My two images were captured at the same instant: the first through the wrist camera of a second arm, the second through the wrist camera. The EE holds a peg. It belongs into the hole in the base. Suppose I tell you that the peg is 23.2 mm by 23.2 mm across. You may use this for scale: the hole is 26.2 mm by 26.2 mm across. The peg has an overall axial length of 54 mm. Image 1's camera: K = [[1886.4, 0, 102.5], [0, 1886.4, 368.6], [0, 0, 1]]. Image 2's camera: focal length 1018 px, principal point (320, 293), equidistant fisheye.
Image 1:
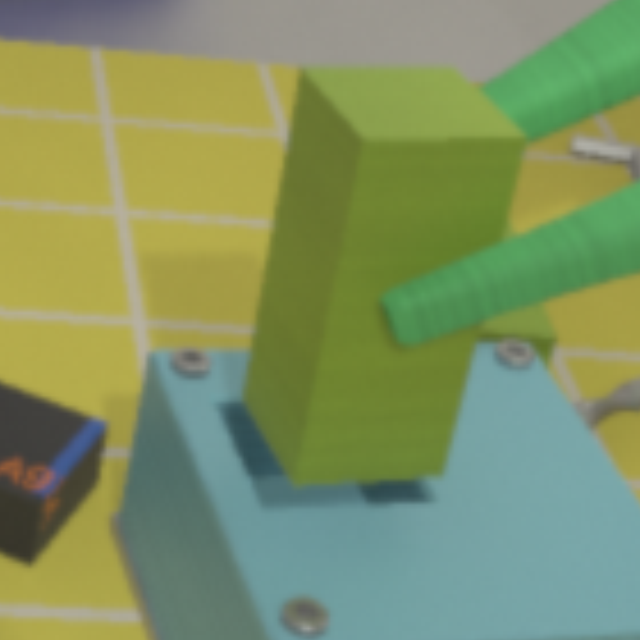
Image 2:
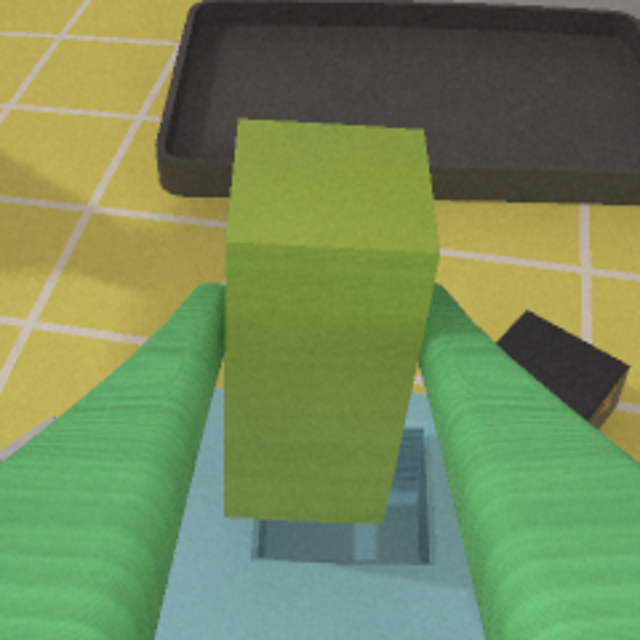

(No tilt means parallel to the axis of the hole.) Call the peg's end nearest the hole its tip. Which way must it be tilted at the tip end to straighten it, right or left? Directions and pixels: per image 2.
right

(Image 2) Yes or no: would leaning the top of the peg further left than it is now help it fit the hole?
yes

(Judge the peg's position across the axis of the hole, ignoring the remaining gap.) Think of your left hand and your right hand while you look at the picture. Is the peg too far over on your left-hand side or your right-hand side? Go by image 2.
It's too far over on the left-hand side.

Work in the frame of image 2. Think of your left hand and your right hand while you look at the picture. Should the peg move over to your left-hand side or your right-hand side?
It should move over to the right-hand side.
